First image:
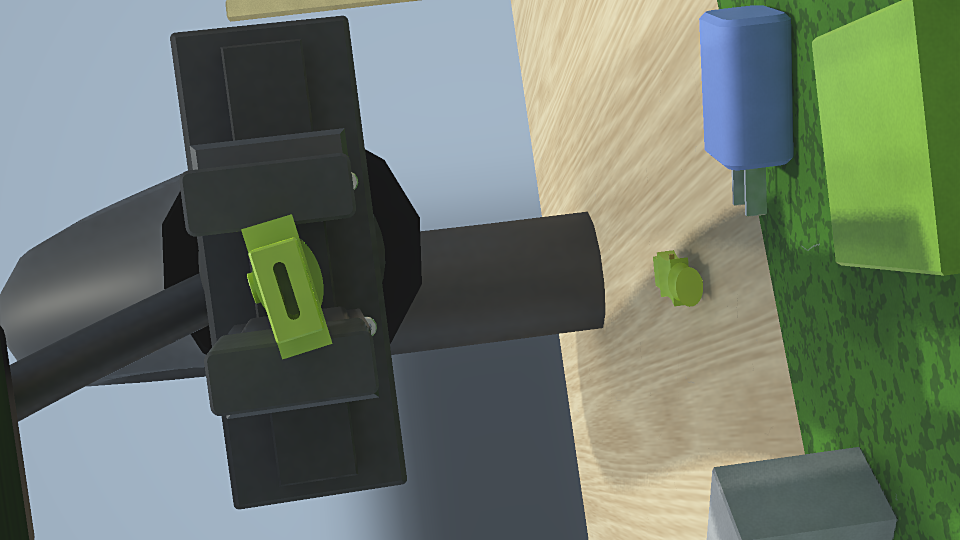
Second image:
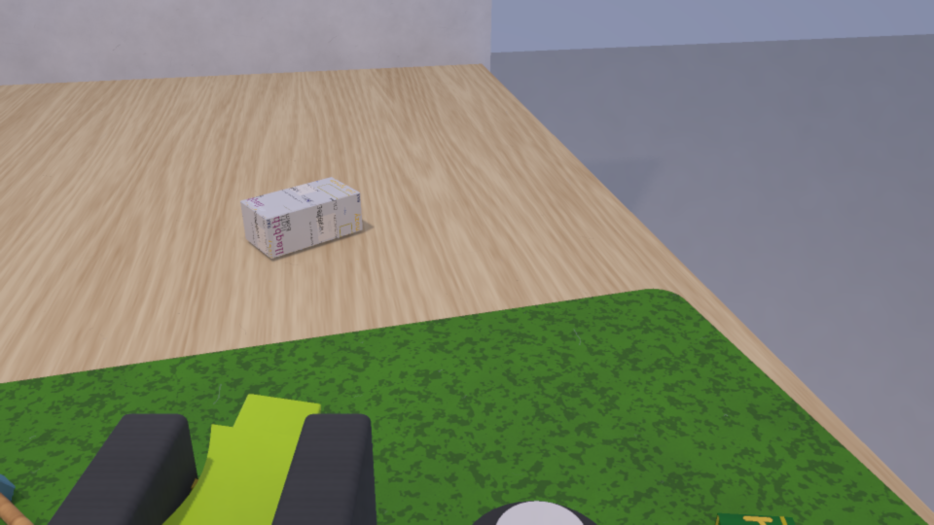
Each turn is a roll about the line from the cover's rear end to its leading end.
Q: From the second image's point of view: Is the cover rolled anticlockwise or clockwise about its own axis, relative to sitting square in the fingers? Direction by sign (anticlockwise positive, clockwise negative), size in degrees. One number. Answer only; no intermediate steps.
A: -10

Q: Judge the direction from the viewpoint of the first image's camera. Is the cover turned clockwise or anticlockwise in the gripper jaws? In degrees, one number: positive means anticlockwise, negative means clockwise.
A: 10

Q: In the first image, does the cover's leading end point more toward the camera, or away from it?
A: Toward

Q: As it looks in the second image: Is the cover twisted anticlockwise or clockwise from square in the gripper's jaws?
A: Clockwise
